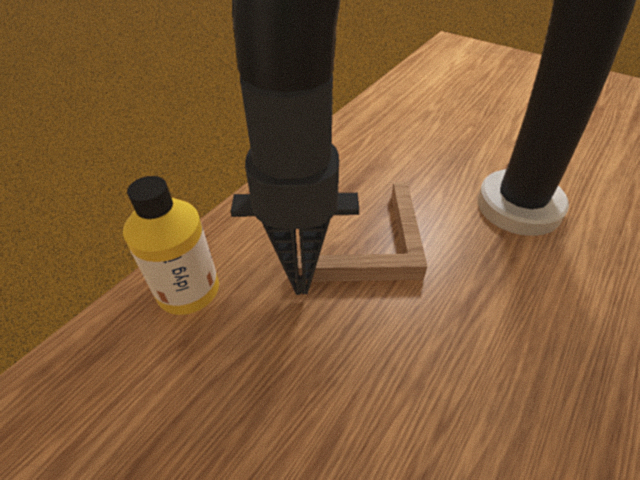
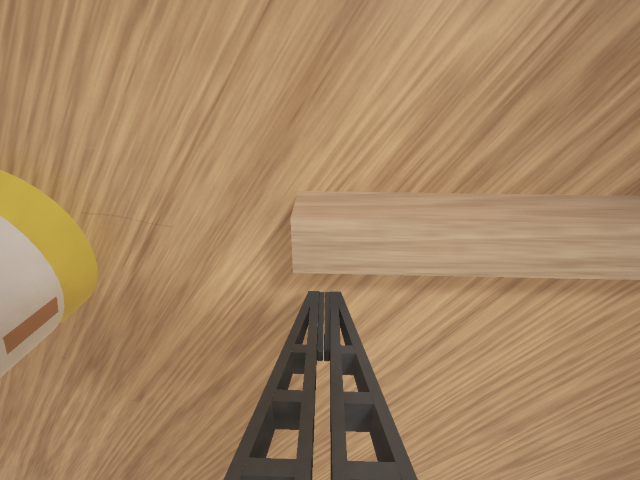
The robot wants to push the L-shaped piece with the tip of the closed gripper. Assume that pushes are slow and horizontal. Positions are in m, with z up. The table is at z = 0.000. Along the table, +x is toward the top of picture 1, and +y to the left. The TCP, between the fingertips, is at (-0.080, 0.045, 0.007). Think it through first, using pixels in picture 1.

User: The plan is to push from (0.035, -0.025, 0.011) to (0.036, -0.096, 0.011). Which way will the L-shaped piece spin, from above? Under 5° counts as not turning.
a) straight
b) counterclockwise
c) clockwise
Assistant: Center of mass: (381, 245)
Path: (368, 203) to (434, 203)
Looking along the push, its line passes 0.061 m left of the center of mass.
Pushing on the left turns it clockwise.
Answer: c
